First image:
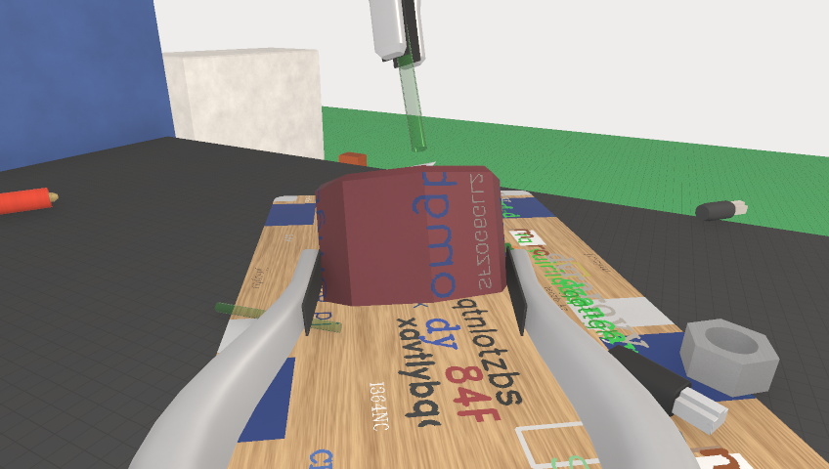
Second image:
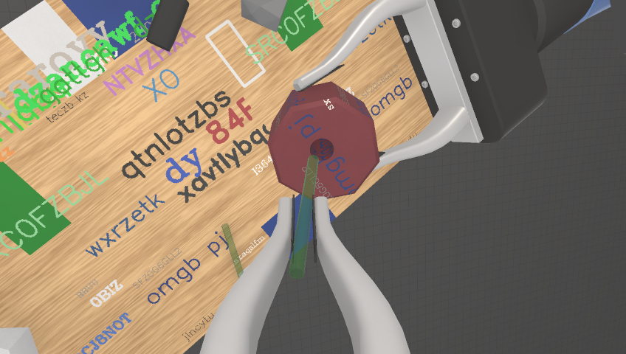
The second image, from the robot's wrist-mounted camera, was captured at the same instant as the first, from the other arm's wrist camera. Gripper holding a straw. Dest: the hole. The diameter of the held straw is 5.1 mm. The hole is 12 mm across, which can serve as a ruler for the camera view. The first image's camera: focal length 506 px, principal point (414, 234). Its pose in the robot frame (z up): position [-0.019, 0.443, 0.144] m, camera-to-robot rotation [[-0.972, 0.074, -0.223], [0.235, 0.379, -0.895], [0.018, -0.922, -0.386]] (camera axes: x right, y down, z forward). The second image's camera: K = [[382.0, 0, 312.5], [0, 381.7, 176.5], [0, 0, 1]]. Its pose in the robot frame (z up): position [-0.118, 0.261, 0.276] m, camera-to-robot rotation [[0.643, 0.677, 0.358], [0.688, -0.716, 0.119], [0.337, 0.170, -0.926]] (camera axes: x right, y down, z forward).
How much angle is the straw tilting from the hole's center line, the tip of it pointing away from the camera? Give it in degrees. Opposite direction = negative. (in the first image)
-9
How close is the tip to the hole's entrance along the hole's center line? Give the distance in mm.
10 mm
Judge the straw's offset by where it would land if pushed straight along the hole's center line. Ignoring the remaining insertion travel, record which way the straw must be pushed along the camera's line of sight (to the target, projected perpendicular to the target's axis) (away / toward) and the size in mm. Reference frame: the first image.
Toward, 5 mm
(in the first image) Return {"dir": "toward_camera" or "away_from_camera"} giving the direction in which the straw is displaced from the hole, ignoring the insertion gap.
{"dir": "away_from_camera"}
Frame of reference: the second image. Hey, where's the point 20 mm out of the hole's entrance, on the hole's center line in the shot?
(324, 166)
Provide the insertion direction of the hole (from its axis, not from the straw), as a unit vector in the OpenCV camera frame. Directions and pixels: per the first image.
[0.08, 1.00, -0.01]
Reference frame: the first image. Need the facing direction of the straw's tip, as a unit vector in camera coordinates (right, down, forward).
[0.15, 0.97, -0.17]
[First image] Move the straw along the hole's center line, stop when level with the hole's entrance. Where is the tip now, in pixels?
(421, 179)
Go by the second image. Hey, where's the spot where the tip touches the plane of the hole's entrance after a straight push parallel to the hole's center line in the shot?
(312, 151)
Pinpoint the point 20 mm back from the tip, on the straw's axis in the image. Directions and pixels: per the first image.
(410, 91)
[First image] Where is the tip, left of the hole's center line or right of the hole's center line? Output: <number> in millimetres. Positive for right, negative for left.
1
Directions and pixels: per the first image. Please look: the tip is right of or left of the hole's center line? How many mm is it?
1 mm right
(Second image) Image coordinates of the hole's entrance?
(321, 149)
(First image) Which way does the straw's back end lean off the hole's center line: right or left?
left
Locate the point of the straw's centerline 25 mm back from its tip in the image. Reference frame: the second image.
(308, 190)
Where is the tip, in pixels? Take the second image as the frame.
(313, 159)
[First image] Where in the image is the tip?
(419, 149)
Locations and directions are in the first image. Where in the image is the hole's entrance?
(418, 178)
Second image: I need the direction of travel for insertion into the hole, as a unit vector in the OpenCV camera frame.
[-0.03, -0.45, 0.89]
